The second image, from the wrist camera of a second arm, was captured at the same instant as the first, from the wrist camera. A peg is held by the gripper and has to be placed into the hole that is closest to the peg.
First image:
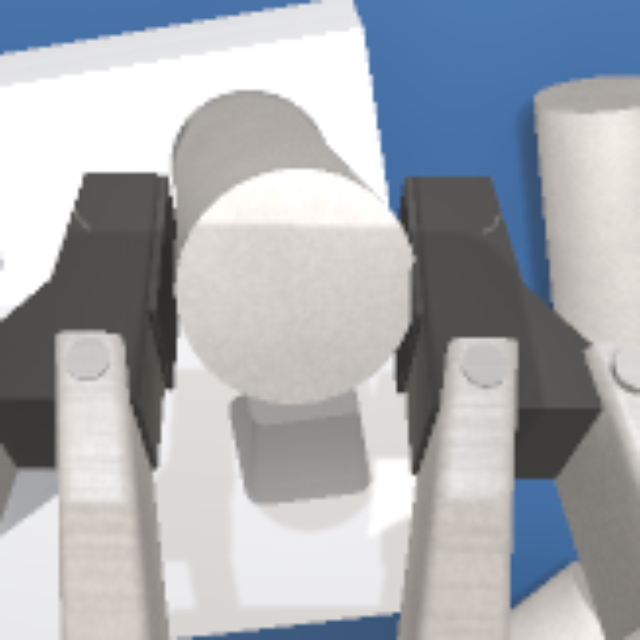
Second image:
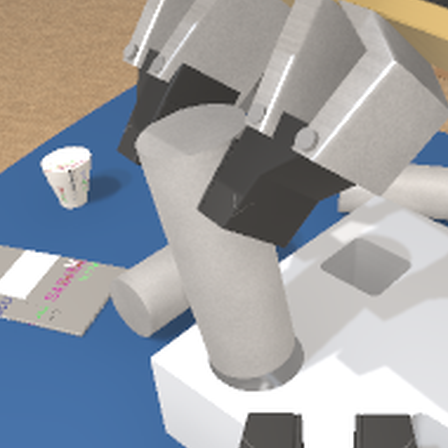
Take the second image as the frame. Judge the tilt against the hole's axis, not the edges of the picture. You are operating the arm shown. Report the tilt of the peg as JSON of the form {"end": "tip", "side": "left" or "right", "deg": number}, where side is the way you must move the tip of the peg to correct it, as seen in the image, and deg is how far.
{"end": "tip", "side": "left", "deg": 10}
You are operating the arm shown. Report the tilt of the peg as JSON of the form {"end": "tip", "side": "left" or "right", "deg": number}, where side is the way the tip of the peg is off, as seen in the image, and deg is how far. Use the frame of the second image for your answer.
{"end": "tip", "side": "right", "deg": 10}
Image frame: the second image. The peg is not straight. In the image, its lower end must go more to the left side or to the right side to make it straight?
left
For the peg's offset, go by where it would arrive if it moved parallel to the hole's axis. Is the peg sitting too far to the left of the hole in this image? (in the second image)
Yes
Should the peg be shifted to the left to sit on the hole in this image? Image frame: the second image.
No
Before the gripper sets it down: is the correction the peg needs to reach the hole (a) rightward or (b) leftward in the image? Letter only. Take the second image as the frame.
a
